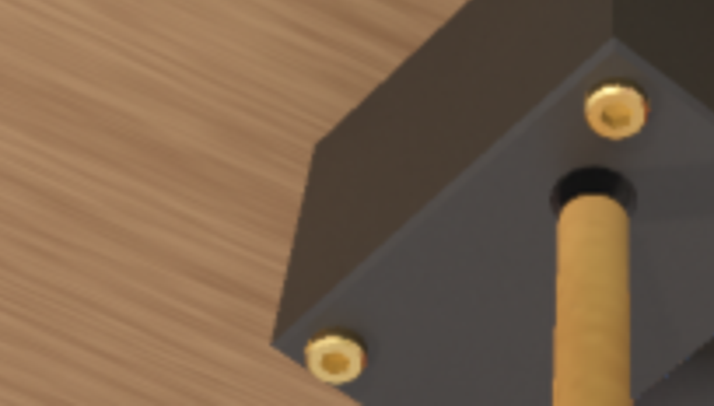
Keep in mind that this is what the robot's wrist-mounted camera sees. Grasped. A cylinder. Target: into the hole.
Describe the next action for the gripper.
It's lined up and straight, so guide it straight in.
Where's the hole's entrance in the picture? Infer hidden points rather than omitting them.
(593, 200)
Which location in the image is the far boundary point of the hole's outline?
(593, 228)
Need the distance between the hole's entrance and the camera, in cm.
20.3 cm
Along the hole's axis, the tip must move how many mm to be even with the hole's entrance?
2.4 mm
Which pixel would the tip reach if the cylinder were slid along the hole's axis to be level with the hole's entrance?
(593, 200)
